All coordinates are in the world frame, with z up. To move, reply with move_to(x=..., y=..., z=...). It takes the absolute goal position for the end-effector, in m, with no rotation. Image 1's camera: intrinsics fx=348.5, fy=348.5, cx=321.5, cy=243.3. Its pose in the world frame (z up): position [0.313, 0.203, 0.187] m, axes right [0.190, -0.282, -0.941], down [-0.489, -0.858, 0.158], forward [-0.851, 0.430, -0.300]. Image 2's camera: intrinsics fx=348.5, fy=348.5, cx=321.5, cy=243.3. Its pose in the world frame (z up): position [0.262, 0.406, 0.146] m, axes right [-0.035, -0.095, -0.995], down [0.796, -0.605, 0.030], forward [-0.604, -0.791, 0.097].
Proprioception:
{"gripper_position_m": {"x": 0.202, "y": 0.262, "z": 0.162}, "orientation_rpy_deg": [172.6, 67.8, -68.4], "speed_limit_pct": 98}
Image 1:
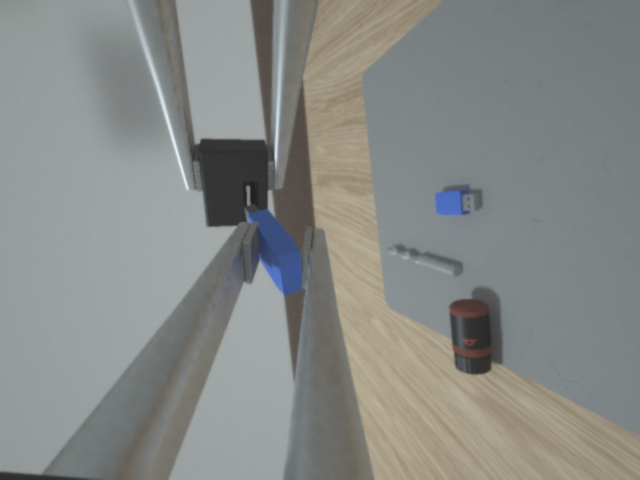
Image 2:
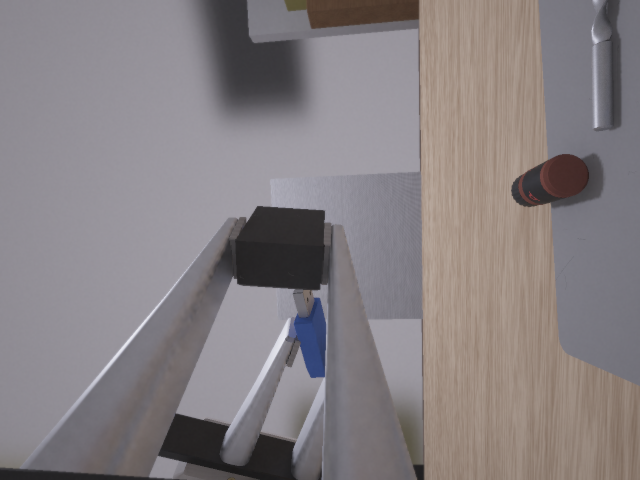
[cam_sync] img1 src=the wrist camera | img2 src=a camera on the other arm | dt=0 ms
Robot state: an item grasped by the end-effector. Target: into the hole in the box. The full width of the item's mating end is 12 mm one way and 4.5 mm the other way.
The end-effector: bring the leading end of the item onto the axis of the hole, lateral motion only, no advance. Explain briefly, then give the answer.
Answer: Now at {"x": 0.202, "y": 0.262, "z": 0.162}
Move by {"x": 0.004, "y": 0.002, "z": 0.000}
x: 0.202 + 0.004 = 0.206
y: 0.262 + 0.002 = 0.264
z: 0.162 + 0.000 = 0.162
=> move_to(x=0.206, y=0.264, z=0.162)

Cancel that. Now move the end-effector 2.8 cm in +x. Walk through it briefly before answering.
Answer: Now at {"x": 0.202, "y": 0.262, "z": 0.162}
Move by {"x": 0.028, "y": 0.000, "z": 0.000}
x: 0.202 + 0.028 = 0.230
y: 0.262 + 0.000 = 0.262
z: 0.162 + 0.000 = 0.162
=> move_to(x=0.230, y=0.262, z=0.162)
